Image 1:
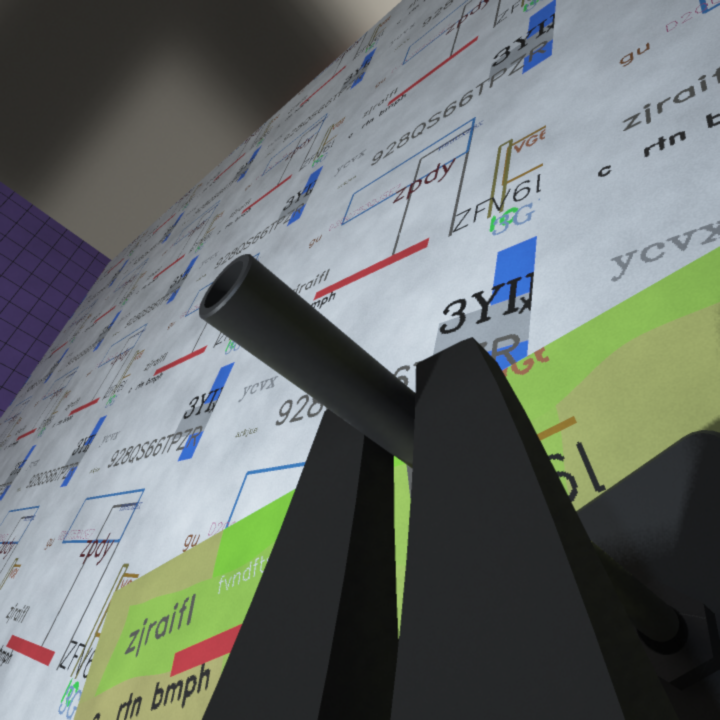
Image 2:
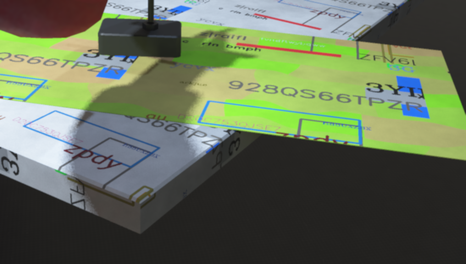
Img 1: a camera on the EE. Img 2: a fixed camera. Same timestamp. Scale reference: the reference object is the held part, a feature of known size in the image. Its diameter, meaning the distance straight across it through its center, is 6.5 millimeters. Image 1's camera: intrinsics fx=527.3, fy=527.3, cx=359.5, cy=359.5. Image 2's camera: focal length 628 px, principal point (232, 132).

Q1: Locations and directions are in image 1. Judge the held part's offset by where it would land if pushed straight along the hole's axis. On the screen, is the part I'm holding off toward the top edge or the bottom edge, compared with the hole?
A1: top
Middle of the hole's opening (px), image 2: (150, 22)
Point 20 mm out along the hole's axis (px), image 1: (614, 592)
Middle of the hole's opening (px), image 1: (661, 628)
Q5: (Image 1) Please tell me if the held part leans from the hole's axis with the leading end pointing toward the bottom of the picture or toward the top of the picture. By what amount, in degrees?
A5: 0 degrees
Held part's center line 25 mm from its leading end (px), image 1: (597, 573)
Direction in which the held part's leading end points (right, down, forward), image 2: [-0.06, 0.88, 0.47]
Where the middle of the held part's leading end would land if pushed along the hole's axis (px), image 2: (150, 22)
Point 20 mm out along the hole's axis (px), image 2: (150, 4)
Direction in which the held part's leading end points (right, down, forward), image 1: [0.66, 0.54, 0.52]
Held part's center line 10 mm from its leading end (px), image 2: (150, 11)
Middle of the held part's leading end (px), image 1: (658, 620)
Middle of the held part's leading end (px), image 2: (150, 21)
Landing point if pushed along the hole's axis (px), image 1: (662, 624)
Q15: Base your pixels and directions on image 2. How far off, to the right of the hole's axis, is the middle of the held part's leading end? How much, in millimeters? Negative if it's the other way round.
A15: 0.6
